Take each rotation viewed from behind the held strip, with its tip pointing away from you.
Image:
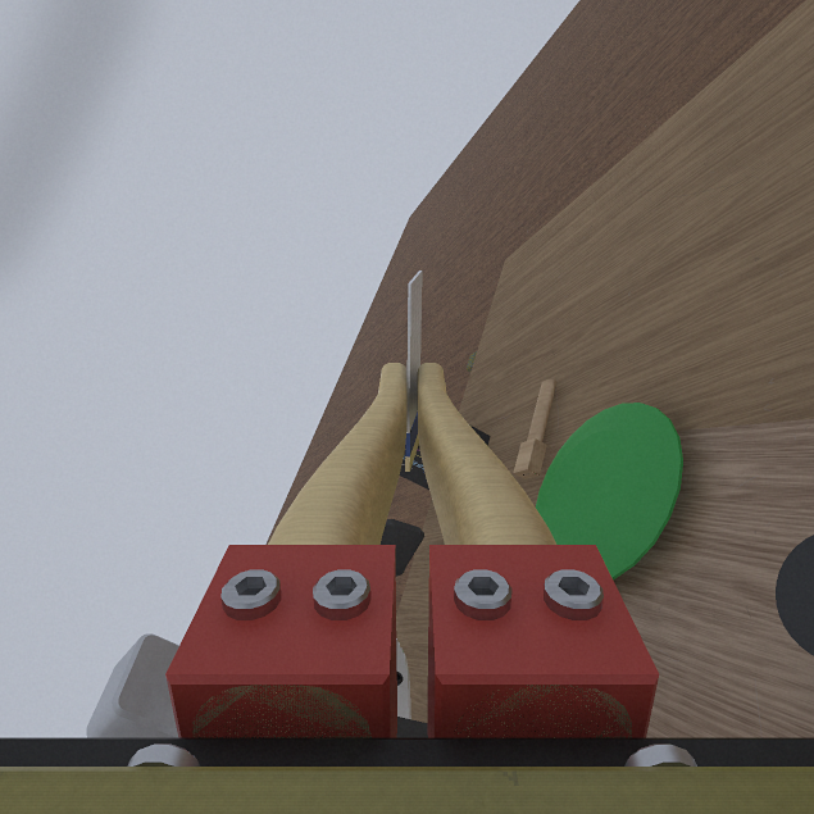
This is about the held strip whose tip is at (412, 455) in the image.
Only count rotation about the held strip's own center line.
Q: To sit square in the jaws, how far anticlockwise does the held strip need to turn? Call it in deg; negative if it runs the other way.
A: 9
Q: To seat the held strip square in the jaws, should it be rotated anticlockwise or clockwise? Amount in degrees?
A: Anticlockwise, 9°
